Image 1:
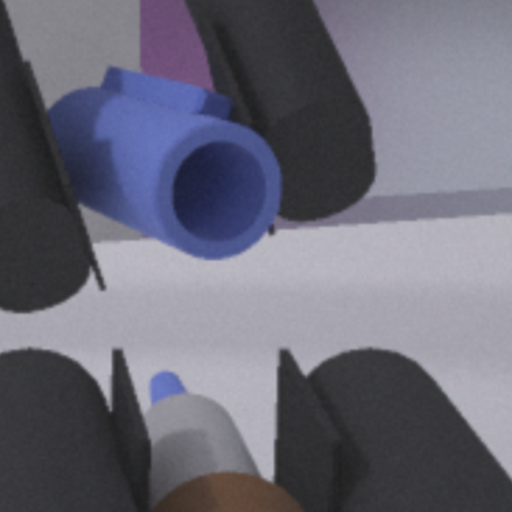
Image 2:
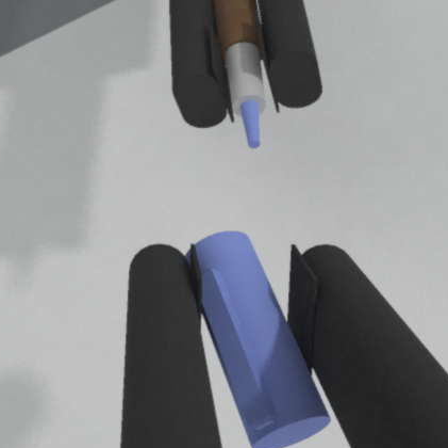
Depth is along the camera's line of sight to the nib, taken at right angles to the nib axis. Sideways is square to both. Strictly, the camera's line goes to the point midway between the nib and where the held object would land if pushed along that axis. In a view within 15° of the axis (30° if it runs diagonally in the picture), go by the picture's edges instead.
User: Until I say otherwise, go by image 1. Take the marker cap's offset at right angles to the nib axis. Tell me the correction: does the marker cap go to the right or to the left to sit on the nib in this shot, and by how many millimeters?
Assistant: To the left, 11 millimeters
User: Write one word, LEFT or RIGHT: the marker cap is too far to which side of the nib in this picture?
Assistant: RIGHT
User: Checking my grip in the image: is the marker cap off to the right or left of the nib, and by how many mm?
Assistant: Right, 11 mm
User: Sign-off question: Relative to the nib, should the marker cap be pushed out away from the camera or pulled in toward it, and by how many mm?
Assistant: Out away from the camera, 3 mm
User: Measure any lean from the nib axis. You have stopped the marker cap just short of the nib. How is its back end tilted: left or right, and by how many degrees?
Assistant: Left, 16°
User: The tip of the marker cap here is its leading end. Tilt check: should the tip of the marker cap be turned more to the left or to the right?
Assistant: left
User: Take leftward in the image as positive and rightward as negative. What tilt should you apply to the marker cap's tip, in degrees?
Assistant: 16°
